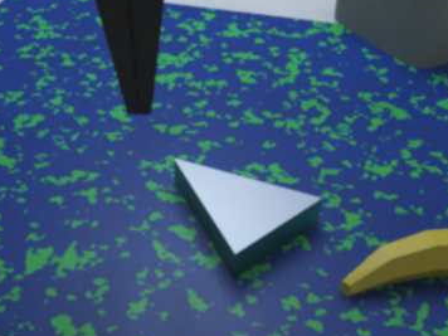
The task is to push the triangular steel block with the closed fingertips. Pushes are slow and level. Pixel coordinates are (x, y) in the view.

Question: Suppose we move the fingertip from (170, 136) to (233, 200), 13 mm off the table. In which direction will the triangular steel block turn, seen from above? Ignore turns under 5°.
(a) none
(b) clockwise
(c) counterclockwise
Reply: c
